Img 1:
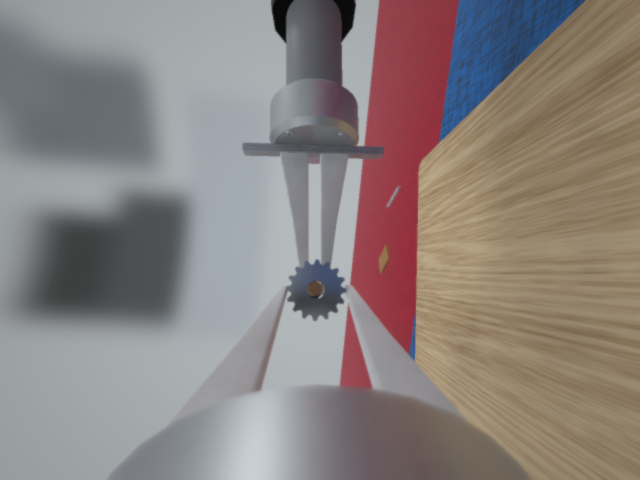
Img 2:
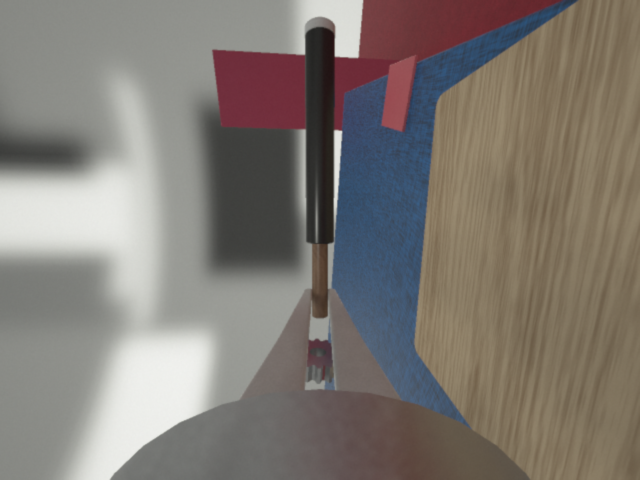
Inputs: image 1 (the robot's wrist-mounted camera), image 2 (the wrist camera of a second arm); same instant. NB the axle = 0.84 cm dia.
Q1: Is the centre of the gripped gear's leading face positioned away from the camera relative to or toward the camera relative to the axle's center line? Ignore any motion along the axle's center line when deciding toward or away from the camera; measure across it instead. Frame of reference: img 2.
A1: Away
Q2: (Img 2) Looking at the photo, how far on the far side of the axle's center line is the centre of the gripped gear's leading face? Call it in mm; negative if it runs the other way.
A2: 1.4
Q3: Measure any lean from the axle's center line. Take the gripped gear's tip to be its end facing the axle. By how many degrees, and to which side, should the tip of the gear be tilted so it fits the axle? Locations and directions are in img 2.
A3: 3° to the left
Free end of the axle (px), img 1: (315, 288)
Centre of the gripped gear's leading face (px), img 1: (316, 290)
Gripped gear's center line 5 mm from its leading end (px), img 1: (316, 289)
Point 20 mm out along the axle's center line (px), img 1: (318, 287)
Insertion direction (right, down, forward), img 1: [-0.07, 0.21, 0.97]
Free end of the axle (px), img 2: (320, 315)
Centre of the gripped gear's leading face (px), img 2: (318, 351)
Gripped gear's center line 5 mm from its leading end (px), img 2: (317, 360)
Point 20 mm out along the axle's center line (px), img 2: (320, 351)
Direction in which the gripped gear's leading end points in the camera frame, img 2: [0.06, -0.99, -0.08]
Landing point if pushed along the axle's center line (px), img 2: (317, 314)
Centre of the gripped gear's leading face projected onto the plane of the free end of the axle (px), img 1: (314, 290)
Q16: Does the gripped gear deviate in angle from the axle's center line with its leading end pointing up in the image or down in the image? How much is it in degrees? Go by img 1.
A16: Down, 1°
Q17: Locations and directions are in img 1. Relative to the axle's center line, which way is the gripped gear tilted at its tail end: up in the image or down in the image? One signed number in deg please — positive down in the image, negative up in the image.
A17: -1
